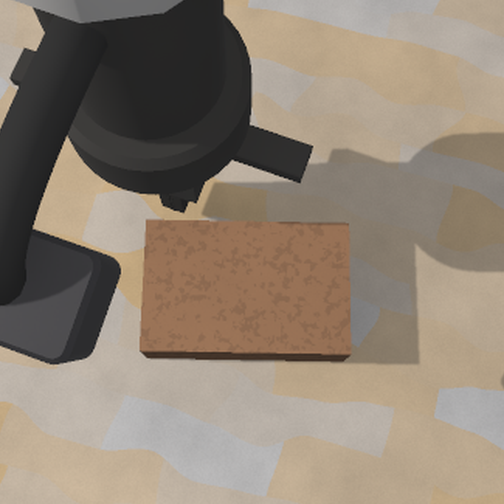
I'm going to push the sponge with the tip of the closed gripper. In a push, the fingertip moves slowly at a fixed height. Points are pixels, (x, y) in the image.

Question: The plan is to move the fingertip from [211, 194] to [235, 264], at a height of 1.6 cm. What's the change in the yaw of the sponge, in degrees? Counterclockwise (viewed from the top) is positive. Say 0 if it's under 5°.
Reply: 0
